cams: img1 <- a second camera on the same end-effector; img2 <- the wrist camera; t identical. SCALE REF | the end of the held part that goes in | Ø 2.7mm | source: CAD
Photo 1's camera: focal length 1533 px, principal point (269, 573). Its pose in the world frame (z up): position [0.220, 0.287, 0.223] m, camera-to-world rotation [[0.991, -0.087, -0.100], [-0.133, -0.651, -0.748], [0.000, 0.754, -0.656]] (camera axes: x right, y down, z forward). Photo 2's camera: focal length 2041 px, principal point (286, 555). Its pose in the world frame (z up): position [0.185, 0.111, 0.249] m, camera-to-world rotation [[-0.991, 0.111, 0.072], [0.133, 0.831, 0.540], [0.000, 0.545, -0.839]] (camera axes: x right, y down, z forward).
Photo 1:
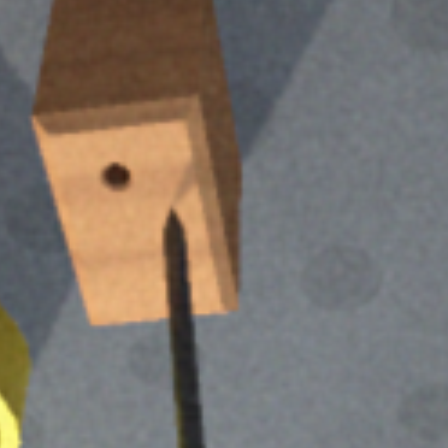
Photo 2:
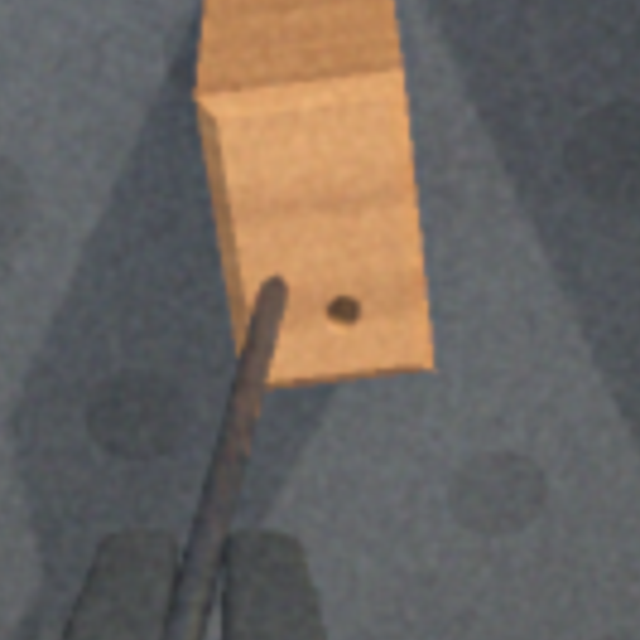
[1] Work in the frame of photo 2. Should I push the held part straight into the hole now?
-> Not yet. Tilt the held part's rear end 5 degrees right and 5 degrees away from the camera, pivoting on its leading end. Shift the held part 6 mm right and 4 mm away from the camera. Then push it straight in.
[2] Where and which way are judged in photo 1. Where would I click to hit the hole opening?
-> (116, 176)
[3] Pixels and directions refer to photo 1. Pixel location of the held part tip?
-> (172, 208)
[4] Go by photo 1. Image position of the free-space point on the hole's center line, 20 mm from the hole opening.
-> (103, 294)
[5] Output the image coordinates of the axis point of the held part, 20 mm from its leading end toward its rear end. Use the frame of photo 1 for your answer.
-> (182, 337)
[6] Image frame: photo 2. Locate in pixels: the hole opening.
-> (342, 314)
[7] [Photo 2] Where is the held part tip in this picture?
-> (278, 275)
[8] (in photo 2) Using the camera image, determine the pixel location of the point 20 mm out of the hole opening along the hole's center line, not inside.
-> (348, 424)
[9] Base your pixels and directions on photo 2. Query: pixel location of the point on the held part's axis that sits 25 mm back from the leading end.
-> (248, 389)
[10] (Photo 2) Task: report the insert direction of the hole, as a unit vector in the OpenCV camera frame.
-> [0.00, -0.54, 0.84]
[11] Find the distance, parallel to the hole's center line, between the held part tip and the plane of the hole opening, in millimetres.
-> 0 mm
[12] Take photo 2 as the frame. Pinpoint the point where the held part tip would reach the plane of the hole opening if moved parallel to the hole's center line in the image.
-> (278, 274)
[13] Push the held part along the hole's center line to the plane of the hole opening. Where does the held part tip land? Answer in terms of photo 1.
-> (172, 207)
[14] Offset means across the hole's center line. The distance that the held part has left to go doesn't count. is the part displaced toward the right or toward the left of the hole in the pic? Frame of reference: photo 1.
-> toward the right
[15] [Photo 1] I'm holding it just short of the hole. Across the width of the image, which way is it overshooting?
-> To the right.
